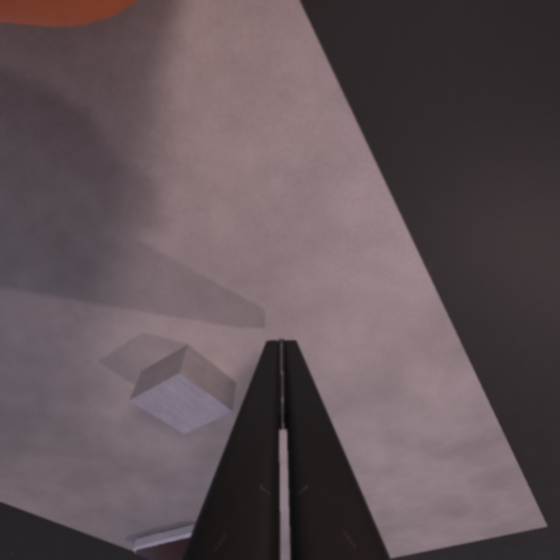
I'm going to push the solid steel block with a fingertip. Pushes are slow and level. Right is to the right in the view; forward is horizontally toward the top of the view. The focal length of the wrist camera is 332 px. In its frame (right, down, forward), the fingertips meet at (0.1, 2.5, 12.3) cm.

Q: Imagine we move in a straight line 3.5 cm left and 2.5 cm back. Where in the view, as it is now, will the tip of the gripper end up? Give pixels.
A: (196, 390)

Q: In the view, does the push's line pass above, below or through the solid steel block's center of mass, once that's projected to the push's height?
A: Through it

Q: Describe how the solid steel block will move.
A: It slides along with almost no turn.
